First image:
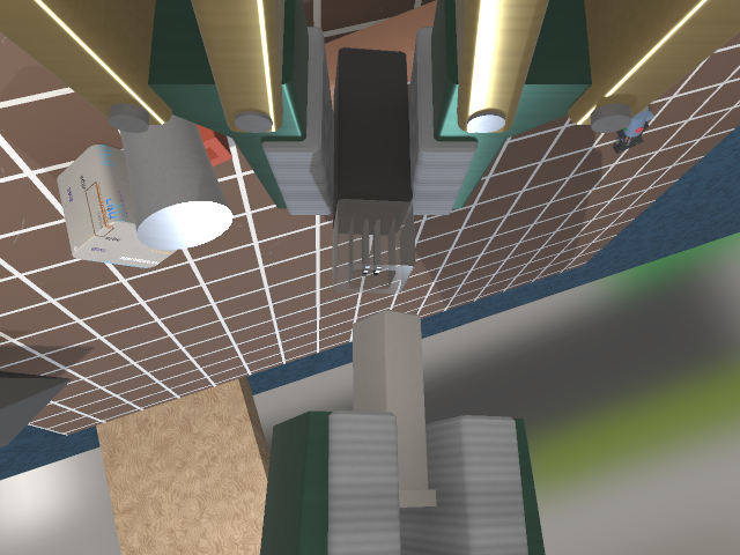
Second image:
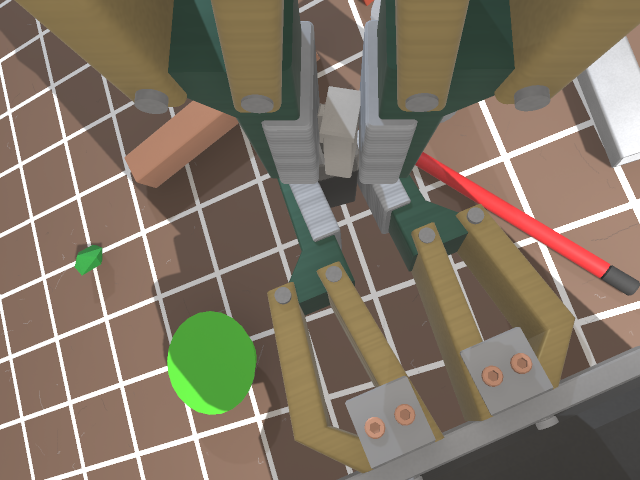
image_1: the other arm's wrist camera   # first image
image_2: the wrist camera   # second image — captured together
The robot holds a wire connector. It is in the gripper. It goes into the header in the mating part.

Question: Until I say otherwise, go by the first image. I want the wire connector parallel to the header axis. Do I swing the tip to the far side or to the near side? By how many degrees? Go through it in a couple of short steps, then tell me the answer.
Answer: If it were straight, the wire connector would be seen about 74° from end-on
It's seen about 74° from end-on
Its back end leans 74 - 74 = 0°
=> 0 degrees

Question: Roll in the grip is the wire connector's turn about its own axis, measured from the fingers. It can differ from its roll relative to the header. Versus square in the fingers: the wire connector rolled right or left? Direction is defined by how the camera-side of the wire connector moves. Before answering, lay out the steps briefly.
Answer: Across its tip, its midline runs from [367, 316] to [403, 322]
Square in the fingers, that would run from [365, 317] to [405, 321]
So it's rolled about 10° right
=> right

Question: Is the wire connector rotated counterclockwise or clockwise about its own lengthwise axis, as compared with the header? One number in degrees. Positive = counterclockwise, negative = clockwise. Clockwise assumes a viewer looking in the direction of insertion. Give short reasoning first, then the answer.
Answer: Across its tip, its midline runs from [367, 316] to [403, 322]
Matched to the header, that would run from [363, 318] to [407, 319]
So it's rolled about 26° clockwise
=> -26

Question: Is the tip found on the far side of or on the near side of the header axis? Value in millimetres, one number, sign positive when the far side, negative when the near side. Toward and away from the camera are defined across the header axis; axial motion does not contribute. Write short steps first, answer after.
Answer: The first image: tip at [385, 319], header at [371, 279]
The second image: tip at [340, 160], header at [331, 136]
Let g be the gap along the axis, d the offset away from the first image's camera, and s the offset to the right in the first image
s ≈ 2.1 mm
In the first image it looks 5.8 mm out along the axis: 0.94 g + 0.34 d = 5.8
In the second image it looks -5.9 mm out along the axis: 0.41 g + 0.84 d - 0.34 s = -5.9
Solving: g = 10.2 mm, d = -11.2 mm
=> -11.2
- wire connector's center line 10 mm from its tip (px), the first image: [387, 387]
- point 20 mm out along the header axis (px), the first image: [373, 397]
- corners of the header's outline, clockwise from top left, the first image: [353, 269], [397, 270], [388, 289], [348, 288]
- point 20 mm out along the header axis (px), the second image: [329, 100]
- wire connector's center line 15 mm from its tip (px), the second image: [341, 134]
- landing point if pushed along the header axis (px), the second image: [340, 174]
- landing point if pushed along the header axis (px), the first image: [384, 254]
